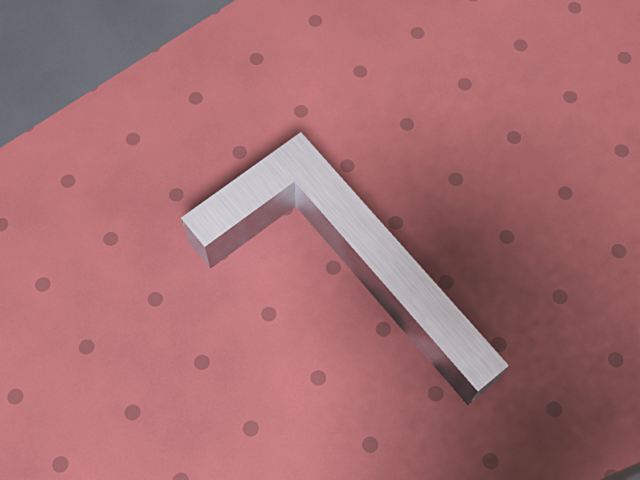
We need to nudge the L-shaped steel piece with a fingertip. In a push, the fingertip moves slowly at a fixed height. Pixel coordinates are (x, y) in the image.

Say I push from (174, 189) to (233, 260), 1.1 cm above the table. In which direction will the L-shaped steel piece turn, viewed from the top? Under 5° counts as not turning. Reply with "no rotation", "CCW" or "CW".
CCW
